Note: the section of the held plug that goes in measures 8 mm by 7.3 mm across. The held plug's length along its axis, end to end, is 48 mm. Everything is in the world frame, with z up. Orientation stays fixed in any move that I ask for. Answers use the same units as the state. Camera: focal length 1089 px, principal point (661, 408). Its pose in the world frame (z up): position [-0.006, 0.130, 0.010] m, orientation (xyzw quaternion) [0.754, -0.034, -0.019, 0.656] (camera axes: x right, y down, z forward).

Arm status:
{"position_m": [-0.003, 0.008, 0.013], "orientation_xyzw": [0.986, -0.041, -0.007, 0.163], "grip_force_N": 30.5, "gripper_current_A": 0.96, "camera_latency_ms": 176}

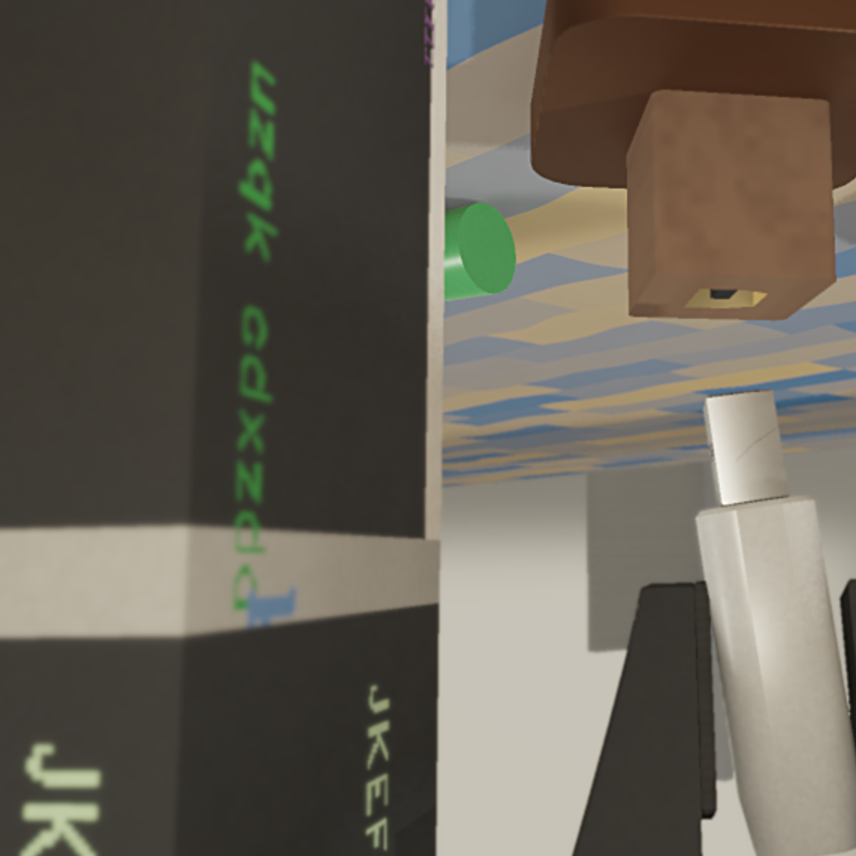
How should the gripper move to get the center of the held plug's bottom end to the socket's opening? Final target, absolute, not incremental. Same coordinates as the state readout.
[-0.004, 0.008, 0.002]
